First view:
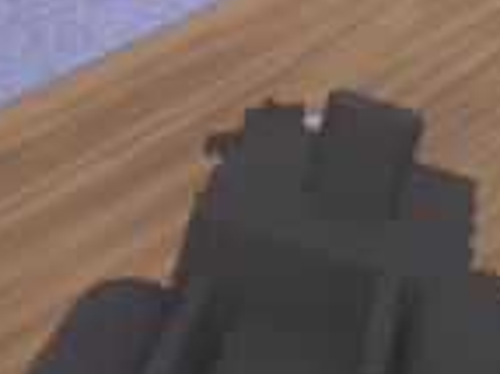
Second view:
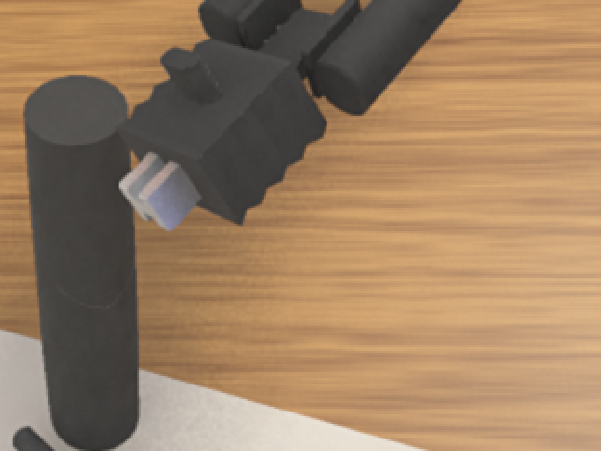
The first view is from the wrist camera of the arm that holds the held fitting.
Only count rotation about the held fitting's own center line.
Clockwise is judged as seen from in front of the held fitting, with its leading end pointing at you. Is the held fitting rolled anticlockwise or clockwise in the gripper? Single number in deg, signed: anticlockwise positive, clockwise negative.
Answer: 19.7
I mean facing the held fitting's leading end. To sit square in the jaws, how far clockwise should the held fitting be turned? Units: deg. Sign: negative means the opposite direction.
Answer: 19.7
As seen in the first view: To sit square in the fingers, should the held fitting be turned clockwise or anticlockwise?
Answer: anticlockwise
